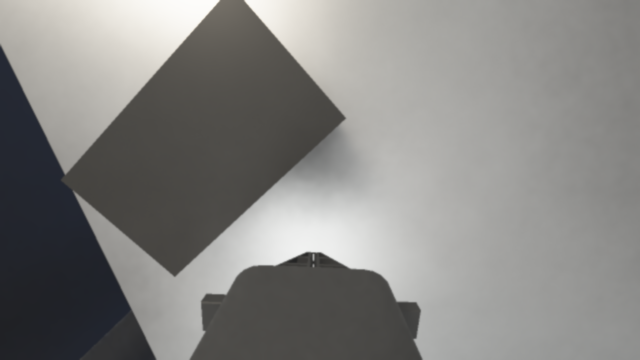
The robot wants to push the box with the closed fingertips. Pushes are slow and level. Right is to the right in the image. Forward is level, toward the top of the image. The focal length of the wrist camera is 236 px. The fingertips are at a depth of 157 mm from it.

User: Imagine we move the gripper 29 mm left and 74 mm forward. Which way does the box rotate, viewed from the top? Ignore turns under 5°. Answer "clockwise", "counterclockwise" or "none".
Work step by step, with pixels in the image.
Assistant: The push goes from [313, 255] to [264, 143].
In the image, it goes mostly up.
The center of mass is at [221, 146]. Projected to the push's height, it's at [205, 149].
The push's line passes right of the center of mass.
Pushing up, right of the center of mass, turns it counterclockwise.
Answer: counterclockwise

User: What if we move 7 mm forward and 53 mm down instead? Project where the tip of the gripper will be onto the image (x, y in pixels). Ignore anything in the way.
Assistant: [315, 215]

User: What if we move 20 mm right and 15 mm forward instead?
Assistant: [343, 234]

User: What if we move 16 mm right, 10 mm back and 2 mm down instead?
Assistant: [337, 267]

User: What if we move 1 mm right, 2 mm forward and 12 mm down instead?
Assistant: [316, 244]

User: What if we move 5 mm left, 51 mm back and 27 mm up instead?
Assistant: [304, 356]

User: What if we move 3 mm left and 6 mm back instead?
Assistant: [309, 262]

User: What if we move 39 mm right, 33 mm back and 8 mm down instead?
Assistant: [368, 290]
